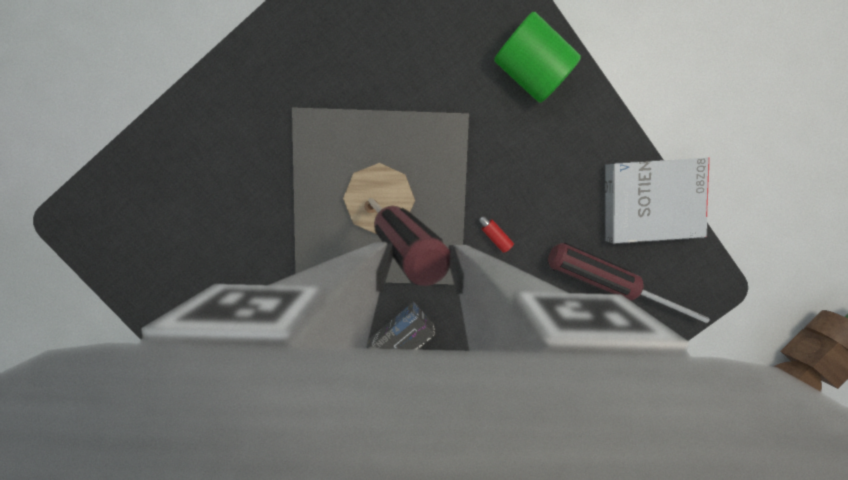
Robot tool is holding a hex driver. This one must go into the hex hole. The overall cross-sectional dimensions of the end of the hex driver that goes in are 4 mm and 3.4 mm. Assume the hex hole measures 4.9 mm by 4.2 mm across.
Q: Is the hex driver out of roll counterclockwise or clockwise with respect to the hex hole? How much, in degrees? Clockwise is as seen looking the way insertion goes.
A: Can't tell exactly from this view: somewhere between 25° clockwise and 15° counterclockwise. A closer look or another angle would help.
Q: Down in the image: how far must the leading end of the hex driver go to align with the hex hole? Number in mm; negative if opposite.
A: 4.2
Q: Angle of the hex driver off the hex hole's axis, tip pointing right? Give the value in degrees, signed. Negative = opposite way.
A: -18
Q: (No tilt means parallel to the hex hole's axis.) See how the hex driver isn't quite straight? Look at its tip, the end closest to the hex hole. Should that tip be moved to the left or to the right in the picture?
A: Right
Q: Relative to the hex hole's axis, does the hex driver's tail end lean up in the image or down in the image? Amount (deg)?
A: Down, 9°
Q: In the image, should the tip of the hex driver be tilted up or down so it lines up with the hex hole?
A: down
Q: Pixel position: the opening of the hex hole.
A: (371, 206)
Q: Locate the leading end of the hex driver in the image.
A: (370, 200)
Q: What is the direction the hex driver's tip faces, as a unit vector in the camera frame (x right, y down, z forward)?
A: [-0.31, -0.30, 0.90]
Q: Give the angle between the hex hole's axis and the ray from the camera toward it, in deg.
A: 8°
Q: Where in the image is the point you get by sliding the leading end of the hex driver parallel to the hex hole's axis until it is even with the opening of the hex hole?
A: (370, 200)
